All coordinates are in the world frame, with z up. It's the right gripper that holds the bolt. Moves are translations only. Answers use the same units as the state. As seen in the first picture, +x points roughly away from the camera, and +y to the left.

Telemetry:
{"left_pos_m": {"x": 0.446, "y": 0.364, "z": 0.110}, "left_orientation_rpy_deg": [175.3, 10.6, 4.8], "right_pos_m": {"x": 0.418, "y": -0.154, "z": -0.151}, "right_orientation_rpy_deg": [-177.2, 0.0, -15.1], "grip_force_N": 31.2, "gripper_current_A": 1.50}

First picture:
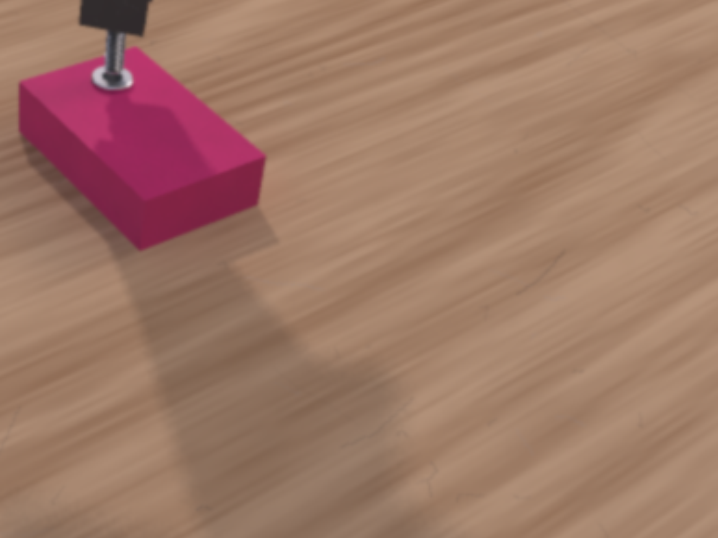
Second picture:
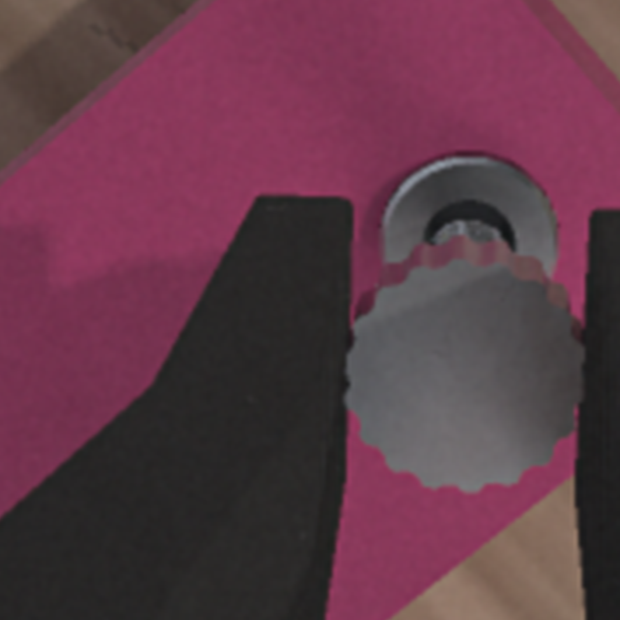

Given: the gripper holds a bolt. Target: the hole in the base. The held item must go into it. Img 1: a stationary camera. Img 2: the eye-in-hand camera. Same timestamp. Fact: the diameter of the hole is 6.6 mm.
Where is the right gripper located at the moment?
{"x": 0.418, "y": -0.154, "z": -0.151}
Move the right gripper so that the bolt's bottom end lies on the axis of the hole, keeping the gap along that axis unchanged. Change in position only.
{"x": 0.000, "y": 0.000, "z": 0.000}
